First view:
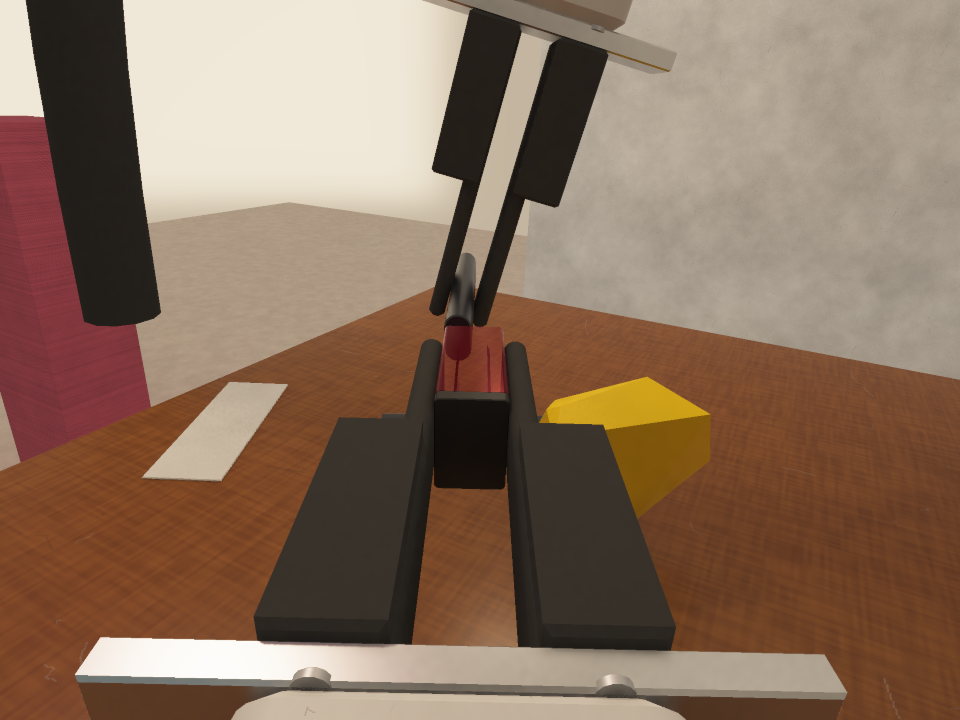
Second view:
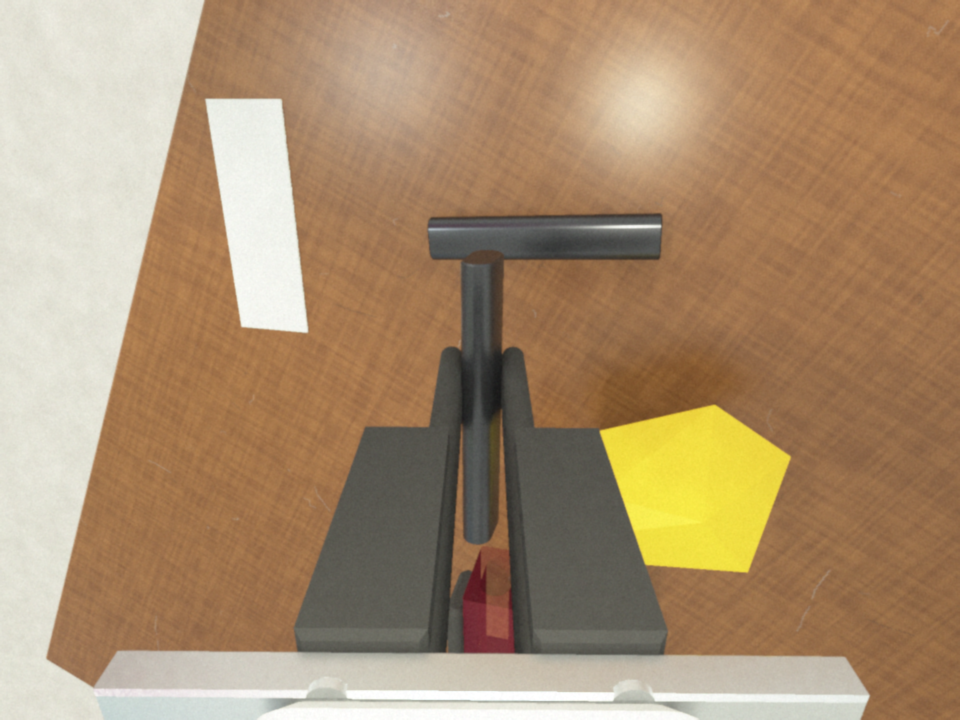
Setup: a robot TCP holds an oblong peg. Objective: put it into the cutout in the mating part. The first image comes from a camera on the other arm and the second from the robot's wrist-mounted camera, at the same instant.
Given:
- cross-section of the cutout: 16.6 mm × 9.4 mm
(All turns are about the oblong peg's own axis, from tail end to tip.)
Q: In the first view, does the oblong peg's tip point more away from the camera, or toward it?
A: toward

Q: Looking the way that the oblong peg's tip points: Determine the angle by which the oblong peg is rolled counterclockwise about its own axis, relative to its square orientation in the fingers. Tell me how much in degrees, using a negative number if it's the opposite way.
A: -16

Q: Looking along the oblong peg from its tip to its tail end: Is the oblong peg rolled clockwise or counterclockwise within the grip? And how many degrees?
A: 16° counterclockwise

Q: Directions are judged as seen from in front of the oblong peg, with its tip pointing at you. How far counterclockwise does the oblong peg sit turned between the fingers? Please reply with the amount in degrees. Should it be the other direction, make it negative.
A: +16

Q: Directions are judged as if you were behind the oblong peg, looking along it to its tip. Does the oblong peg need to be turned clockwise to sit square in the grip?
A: no
